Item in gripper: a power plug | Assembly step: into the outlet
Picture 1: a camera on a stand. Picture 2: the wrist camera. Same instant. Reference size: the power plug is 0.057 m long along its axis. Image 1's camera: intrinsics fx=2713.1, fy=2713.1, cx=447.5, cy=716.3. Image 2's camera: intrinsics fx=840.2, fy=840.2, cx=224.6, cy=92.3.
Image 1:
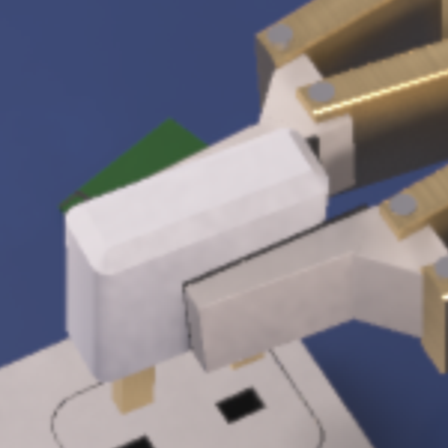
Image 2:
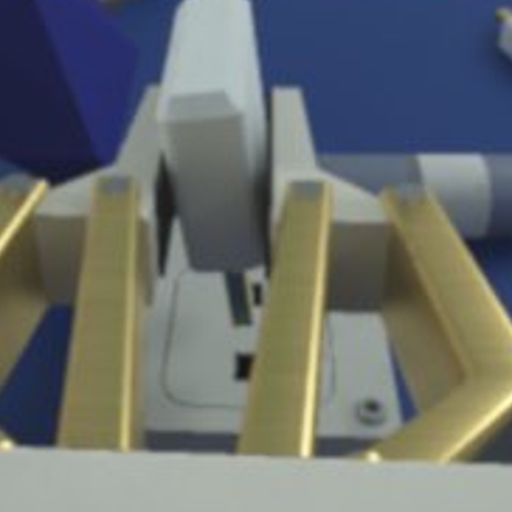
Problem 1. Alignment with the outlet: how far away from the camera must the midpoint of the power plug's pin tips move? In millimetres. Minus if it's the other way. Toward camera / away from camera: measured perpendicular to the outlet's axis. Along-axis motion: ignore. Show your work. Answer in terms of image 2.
Image 2: tip at [245, 276], outlet at [249, 328]
Image 1: tip at [188, 379], outlet at [187, 429]
Let g be the gap along the axis, d the offset away from image 2's camera, and s the offset to the right in image 2
s ≈ -1.0 mm
In image 2 it looks 10.5 mm out along the axis: 0.72 g + 0.69 d = 10.5
In image 1 it looks 1.5 mm across the axis (right is positive): -0.93 d - 0.36 s = 1.5
Solving: g = 15.8 mm, d = -1.2 mm
Answer: 1.2
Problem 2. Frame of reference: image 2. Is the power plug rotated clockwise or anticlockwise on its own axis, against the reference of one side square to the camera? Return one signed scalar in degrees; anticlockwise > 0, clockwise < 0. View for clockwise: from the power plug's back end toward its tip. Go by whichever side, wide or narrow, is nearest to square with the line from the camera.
-8
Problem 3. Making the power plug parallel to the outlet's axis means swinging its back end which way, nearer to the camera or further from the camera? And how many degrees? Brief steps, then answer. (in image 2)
If it were straight, the power plug would be seen about 50° from end-on
It's seen about 46° from end-on
Its back end leans 50 - 46 = 4° nearer to the camera, so its tip points further from the camera
Answer: 4° further
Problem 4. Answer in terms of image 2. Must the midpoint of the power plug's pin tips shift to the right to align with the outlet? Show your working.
Tip at [245, 276], outlet at [249, 328]
Gap along the axis ≈ 15.6 mm
Pushed straight in, it lands at [244, 332]
Its miss has a component of 4.6 px to the left
Scale that way ≈ 4.59 px/mm
Offset = 4.6 / 4.59 = 1.0 mm
Answer: Yes
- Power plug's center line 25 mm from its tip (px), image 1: [192, 300]
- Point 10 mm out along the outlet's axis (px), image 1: [182, 396]
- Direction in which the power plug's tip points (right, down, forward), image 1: [-0.12, 0.42, 0.90]
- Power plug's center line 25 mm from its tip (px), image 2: [229, 181]
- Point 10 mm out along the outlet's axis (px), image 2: [249, 293]
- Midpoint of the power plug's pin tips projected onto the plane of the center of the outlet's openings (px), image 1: [195, 430]
